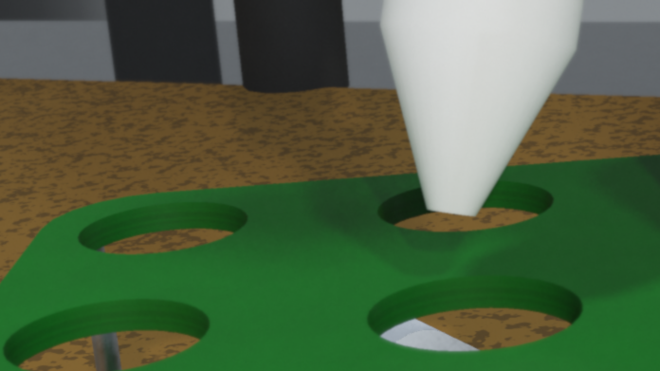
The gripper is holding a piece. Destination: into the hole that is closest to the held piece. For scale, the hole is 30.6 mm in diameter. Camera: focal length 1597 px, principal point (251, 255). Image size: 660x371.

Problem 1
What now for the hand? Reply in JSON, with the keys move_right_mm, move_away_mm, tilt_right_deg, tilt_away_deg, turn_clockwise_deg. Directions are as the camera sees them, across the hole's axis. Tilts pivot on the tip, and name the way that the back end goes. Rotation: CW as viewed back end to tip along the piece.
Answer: {"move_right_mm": 2.2, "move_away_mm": -4.9, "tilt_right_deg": -12, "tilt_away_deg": -15, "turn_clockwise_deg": 0}
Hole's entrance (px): (473, 311)
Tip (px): (451, 212)
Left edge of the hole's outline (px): (367, 317)
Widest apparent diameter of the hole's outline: 216 px
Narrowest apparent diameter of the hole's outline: 74 px
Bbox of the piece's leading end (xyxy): [427, 209, 475, 216]
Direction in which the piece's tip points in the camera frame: [-0.14, 0.99, 0.07]
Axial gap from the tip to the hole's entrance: 13 mm
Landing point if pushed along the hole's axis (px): (457, 300)
